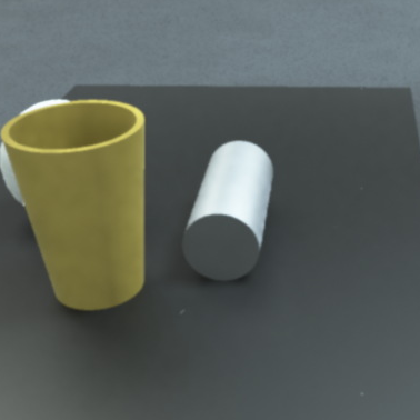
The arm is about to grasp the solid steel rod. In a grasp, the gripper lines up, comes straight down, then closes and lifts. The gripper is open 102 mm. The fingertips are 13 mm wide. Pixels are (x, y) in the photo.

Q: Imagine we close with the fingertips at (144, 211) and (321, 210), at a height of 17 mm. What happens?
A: It's held firmly, and lifts cleanly.
